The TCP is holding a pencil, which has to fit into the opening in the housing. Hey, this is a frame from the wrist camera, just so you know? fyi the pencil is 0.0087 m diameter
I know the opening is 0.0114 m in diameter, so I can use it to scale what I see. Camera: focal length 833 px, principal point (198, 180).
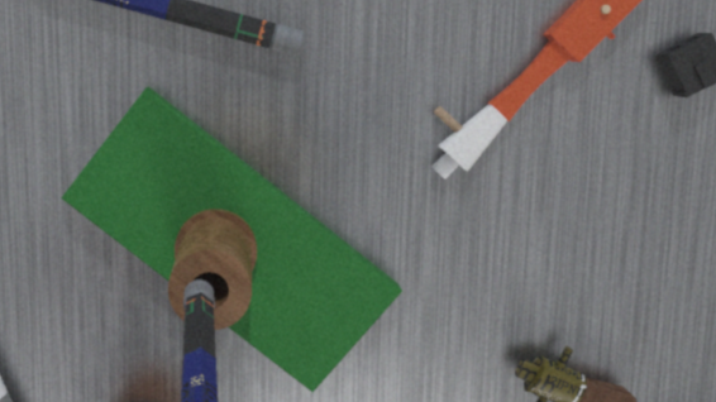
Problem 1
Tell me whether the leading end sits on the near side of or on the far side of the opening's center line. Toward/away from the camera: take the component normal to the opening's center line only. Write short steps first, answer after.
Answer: Leading end at (198, 292), opening at (209, 290)
Gap along the axis ≈ 1.5 mm
Pushed straight in, it lands at (199, 291)
Its miss has a component of 2.4 px to the far side
Scale that way ≈ 3.27 px/mm
Offset = 2.4 / 3.27 = 0.7 mm
Answer: Far side

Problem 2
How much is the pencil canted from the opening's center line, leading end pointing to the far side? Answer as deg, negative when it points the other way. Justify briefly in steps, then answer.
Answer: Leading end at (198, 292)
50 mm back along its center line: (199, 370)
If it were straight, that would be at (186, 358)
The difference has a component of 9.8 px to the far side
At about 4.04 px/mm, that's 9.8 / 4.04 = 2.4 mm
Its tail end leans asin(2.4 / 50) = 3° that way, so its leading end points to the near side
Answer: -3

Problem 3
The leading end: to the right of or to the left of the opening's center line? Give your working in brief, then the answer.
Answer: Leading end at (198, 292), opening at (209, 290)
Gap along the axis ≈ 1.5 mm
Pushed straight in, it lands at (199, 291)
Its miss has a component of 10.2 px left
Scale that way ≈ 3.4 px/mm
Offset = 10.2 / 3.4 = 3.0 mm
Answer: Left

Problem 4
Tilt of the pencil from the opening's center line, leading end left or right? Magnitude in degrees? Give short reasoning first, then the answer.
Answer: Leading end at (198, 292)
50 mm back along its center line: (199, 370)
If it were straight, that would be at (186, 358)
The difference has a component of 14.4 px right
At about 4.28 px/mm, that's 14.4 / 4.28 = 3.4 mm
Its tail end leans asin(3.4 / 50) = 4° that way, so its leading end points left
Answer: Left, 4°

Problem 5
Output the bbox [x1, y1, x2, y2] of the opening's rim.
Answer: [190, 272, 229, 309]

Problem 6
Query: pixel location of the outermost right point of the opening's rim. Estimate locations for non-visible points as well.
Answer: (228, 293)
